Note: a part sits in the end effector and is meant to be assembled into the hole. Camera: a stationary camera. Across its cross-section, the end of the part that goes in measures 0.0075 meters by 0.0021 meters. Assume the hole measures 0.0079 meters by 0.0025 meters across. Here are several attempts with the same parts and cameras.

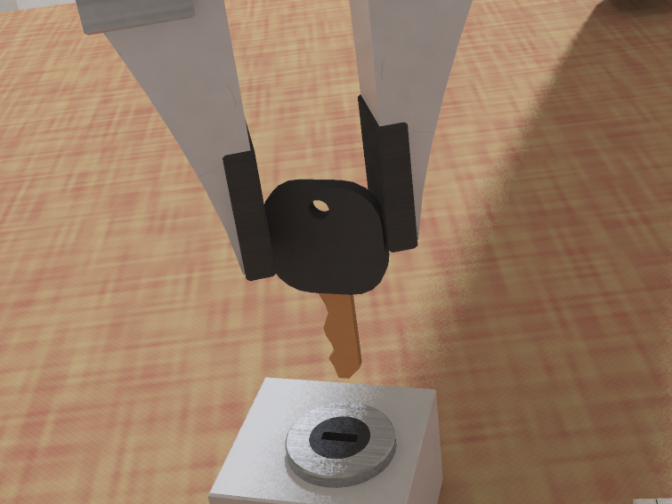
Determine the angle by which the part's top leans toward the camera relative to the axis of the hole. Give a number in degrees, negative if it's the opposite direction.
0
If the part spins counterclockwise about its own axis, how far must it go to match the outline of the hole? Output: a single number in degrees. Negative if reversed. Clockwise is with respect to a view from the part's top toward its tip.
1
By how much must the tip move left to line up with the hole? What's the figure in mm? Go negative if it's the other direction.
3
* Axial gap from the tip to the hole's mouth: 16 mm

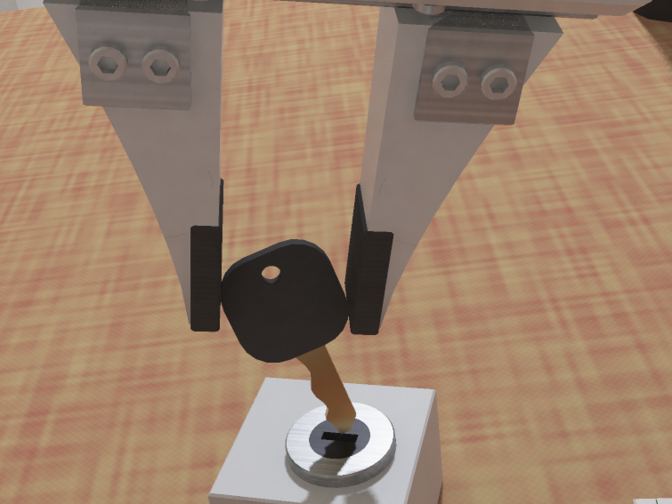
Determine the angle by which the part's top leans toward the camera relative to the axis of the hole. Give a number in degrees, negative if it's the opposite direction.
-9
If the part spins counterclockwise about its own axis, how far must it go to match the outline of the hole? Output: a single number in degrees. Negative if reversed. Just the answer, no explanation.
-24
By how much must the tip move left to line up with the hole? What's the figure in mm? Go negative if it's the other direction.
1
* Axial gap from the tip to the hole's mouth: 2 mm

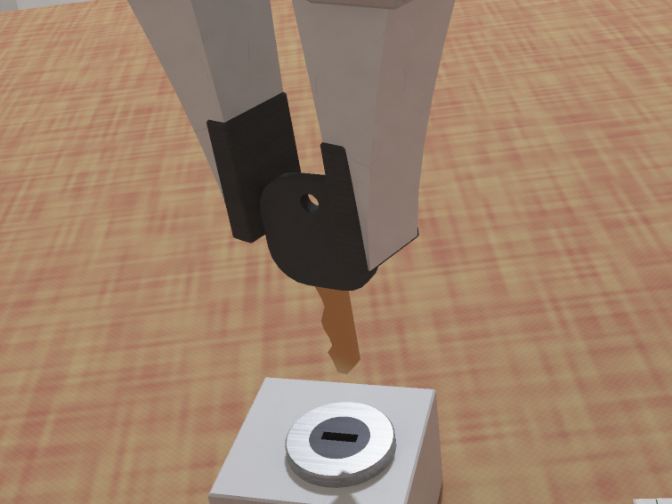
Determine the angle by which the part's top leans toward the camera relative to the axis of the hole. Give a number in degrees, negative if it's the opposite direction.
-2
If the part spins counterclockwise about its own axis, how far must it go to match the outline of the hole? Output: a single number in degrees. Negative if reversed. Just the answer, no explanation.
14
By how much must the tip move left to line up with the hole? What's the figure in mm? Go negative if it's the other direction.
3
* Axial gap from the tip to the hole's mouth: 16 mm

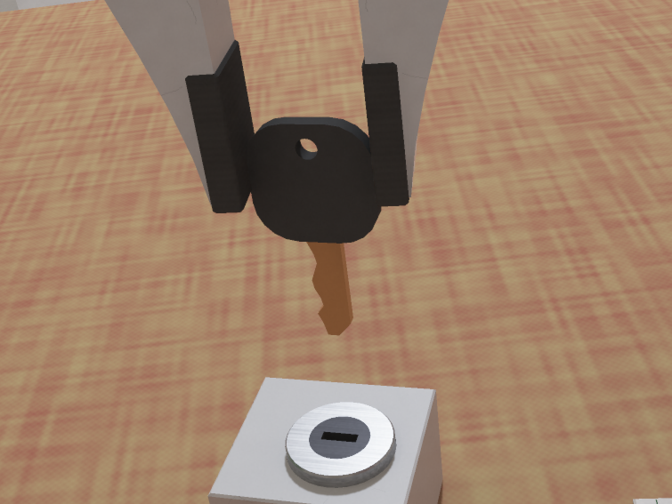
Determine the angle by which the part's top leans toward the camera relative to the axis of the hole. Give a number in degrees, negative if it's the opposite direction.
0
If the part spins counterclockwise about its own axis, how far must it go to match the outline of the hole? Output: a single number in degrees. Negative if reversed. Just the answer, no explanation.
1
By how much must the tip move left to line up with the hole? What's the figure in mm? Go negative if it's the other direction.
2
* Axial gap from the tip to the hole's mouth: 31 mm

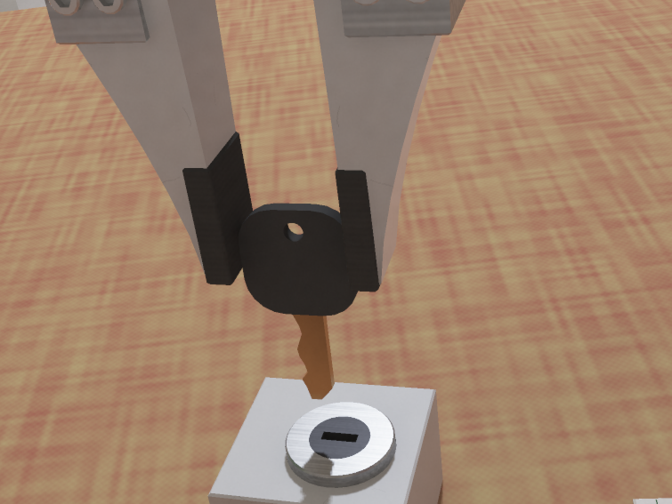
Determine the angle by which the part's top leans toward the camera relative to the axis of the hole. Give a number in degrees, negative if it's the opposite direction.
-3
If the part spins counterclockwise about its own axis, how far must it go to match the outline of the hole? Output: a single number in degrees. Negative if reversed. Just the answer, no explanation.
0
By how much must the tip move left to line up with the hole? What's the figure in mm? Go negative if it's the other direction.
-3
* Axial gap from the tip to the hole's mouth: 10 mm

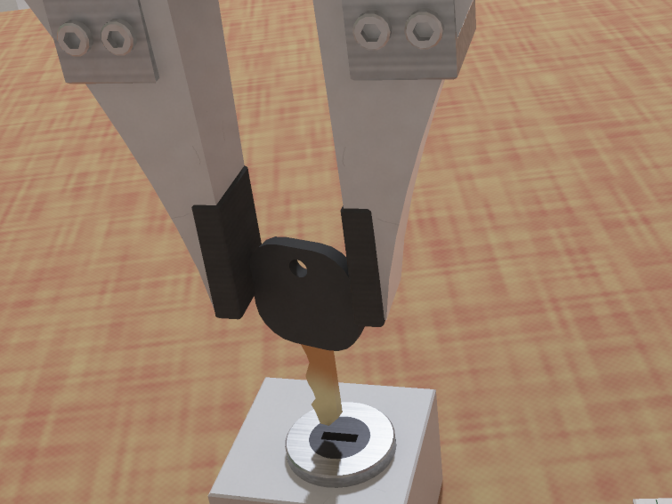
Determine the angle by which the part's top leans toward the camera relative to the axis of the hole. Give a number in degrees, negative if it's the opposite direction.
0
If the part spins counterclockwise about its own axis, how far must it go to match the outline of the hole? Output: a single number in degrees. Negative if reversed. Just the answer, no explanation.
13
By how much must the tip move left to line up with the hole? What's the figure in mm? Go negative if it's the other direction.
-2
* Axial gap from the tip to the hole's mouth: 4 mm

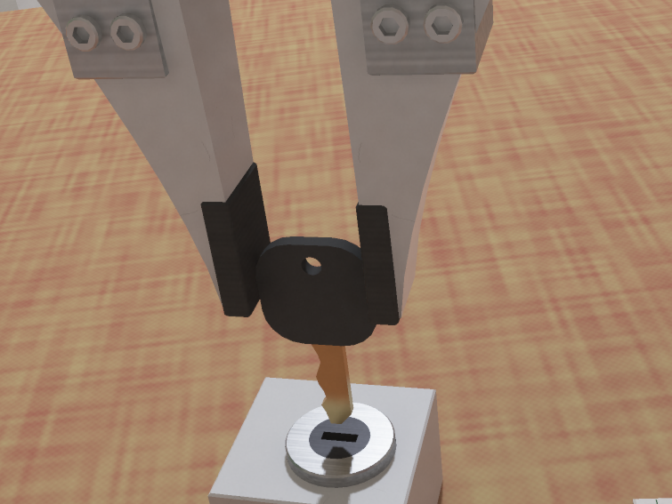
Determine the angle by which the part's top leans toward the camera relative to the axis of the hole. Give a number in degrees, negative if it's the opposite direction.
0
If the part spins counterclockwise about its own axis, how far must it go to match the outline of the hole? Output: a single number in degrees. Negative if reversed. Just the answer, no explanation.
0
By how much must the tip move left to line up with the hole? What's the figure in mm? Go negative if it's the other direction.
0
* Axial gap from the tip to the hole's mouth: 5 mm

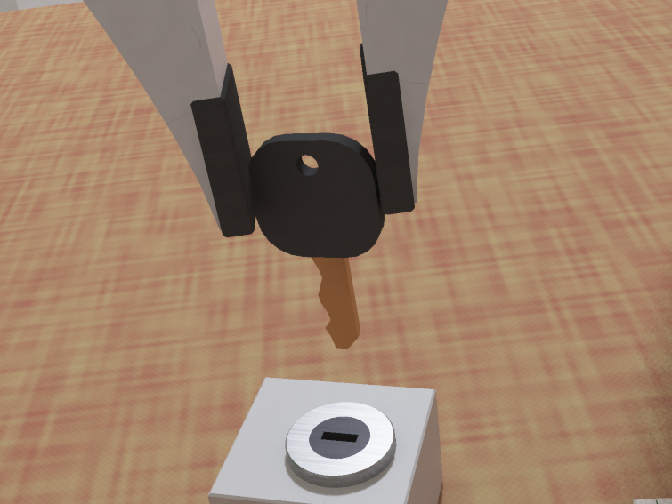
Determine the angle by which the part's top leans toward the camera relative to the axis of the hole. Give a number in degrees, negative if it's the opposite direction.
-1
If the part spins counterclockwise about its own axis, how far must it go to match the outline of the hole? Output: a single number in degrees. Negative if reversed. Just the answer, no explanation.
2
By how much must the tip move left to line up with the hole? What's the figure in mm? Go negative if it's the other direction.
3
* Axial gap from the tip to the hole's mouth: 28 mm
